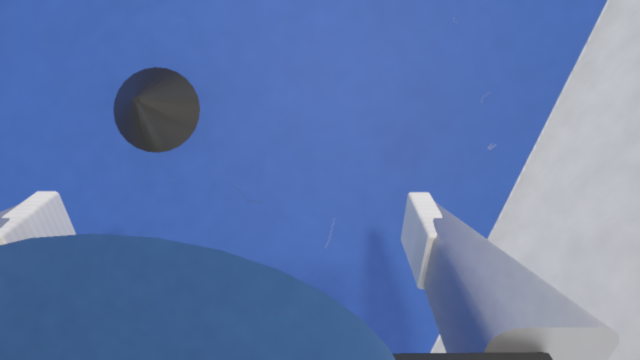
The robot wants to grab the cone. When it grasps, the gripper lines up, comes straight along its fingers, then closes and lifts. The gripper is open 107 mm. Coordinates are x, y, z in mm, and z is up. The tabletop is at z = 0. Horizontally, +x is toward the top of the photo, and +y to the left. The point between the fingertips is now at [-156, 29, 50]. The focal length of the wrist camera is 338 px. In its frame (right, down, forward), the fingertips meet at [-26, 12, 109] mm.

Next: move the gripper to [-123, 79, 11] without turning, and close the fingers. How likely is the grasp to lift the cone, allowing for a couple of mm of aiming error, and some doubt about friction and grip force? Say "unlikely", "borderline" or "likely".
unlikely
